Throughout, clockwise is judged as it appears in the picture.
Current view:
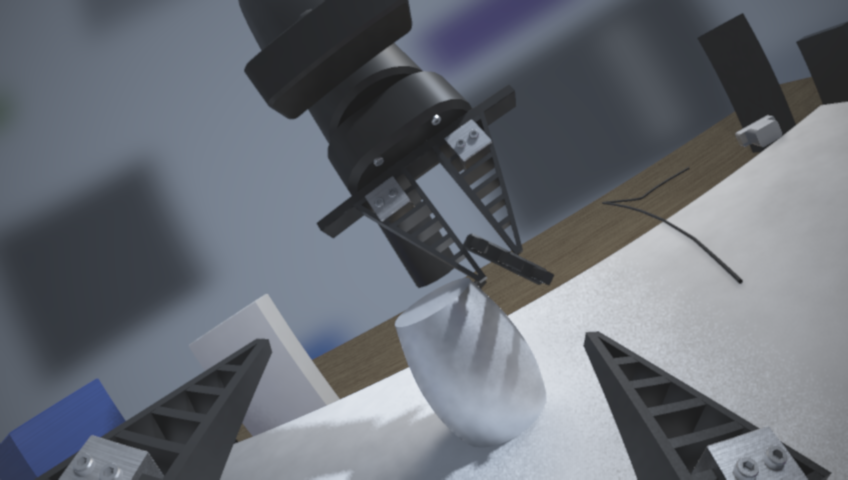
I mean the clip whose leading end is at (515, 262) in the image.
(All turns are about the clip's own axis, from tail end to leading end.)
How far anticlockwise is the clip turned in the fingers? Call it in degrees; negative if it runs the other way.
+28
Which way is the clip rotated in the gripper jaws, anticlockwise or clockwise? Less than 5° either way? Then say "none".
anticlockwise
